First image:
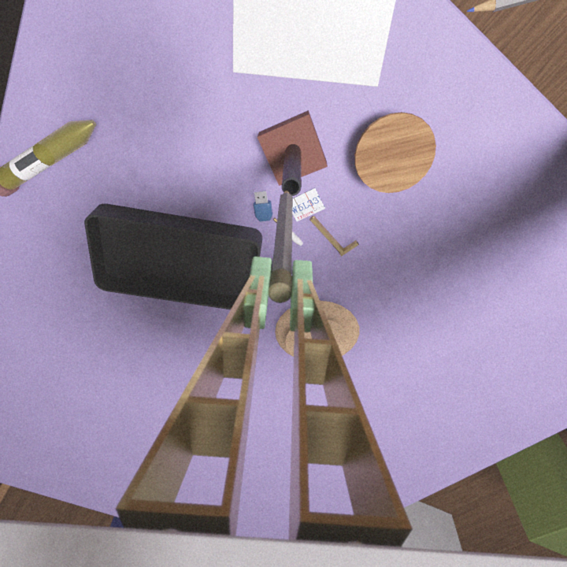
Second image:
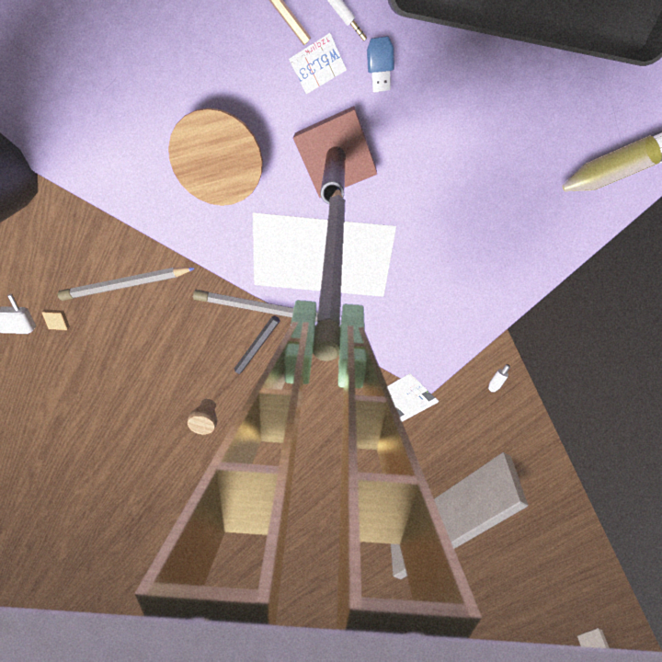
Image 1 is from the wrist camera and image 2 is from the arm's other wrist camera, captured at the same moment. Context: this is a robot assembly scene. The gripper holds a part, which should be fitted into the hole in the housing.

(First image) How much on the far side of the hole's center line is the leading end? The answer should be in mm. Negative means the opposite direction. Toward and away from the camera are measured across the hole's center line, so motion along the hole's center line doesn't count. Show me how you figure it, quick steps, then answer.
The first image: leading end at (286, 191), hole at (291, 187)
The second image: leading end at (338, 188), hole at (332, 193)
Let g be the gap along the axis, d the offset away from the first image's camera, and s the offset to the right in the first image
s ≈ -3.3 mm
In the first image it looks 2.9 mm out along the axis: 0.38 g + 0.93 d + 0.01 s = 2.9
In the second image it looks -3.0 mm out along the axis: 0.33 g - 0.94 d + 0.04 s = -3.0
Solving: g = 0.1 mm, d = 3.1 mm
=> 3.1

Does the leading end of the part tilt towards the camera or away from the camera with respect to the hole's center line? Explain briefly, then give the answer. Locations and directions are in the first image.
If it were straight, the part would be seen about 23° from end-on
It's seen about 17° from end-on
Its rear end leans 23 - 17 = 6° towards the camera, so its leading end points away from the camera
=> away

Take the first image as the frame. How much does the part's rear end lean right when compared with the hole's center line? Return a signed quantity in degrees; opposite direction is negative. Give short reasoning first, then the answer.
Leading end at (286, 191)
50 mm back along its center line: (284, 216)
If it were straight, that would be at (284, 223)
The difference has a component of 0.3 px right
At about 1.63 px/mm, that's 0.3 / 1.63 = 0.2 mm
Its rear end leans asin(0.2 / 50) = 0° that way
=> 0

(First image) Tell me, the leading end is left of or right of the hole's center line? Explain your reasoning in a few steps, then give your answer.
Leading end at (286, 191), hole at (291, 187)
Gap along the axis ≈ 0.2 mm
Pushed straight in, it lands at (286, 190)
Its miss has a component of 4.6 px left
Scale that way ≈ 1.39 px/mm
Offset = 4.6 / 1.39 = 3.3 mm
=> left
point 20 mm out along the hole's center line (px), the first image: (290, 198)
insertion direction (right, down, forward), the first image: [0.04, -0.59, 0.80]
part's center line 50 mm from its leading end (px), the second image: (335, 231)
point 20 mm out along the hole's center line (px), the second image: (331, 205)
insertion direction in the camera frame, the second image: [0.04, -0.59, 0.80]
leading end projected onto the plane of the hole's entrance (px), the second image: (338, 188)

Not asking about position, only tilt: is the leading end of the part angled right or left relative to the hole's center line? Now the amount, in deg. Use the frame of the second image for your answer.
0 deg

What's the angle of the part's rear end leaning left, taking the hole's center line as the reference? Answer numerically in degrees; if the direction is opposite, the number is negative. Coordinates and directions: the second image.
0
